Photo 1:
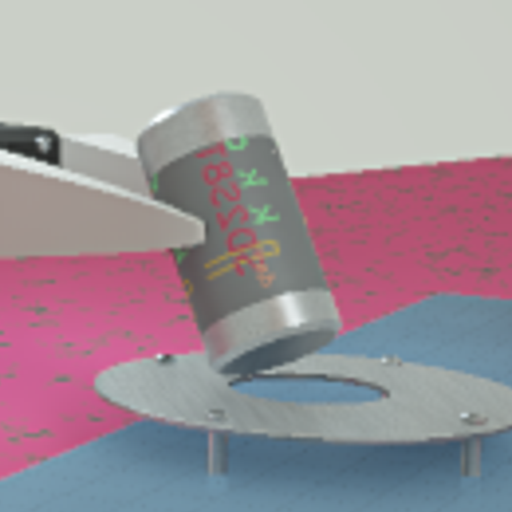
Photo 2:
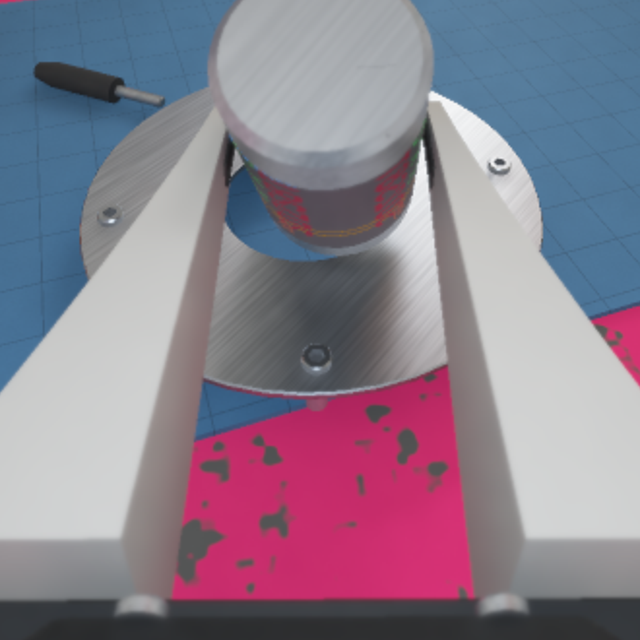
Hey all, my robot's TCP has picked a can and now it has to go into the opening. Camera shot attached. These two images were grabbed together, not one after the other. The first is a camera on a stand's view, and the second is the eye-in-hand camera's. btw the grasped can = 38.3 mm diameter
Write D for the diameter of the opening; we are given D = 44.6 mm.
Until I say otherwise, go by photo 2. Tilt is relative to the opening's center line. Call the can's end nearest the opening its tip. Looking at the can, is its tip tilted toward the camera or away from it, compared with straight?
away

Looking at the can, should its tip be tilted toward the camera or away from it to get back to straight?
toward

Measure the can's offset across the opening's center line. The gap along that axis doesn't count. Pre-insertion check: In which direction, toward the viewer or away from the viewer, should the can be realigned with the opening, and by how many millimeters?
Away from the viewer, 4.8 mm

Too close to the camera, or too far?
Too close.

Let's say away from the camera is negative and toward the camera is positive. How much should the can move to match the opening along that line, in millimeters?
-4.8 mm

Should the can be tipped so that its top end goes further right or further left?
right

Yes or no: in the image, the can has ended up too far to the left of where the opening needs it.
No

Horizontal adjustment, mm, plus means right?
-8.3 mm

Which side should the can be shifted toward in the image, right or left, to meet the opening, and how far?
Left, 8.3 mm
